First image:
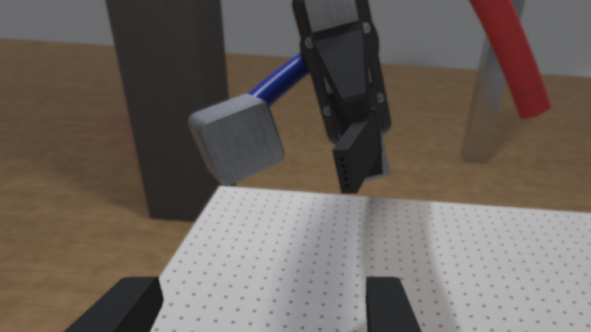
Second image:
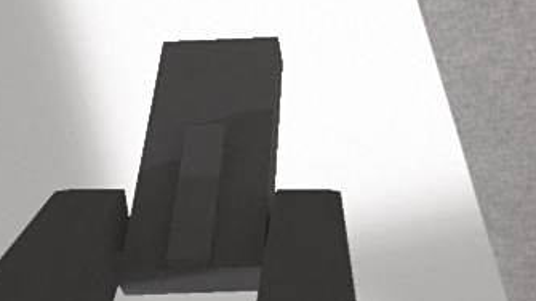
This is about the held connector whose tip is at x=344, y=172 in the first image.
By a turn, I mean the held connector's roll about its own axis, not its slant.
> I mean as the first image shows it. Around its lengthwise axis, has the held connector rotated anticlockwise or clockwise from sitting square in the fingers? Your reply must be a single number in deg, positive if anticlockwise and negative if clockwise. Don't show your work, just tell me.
-2.9

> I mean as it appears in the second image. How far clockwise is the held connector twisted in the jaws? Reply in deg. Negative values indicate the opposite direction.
-2.9
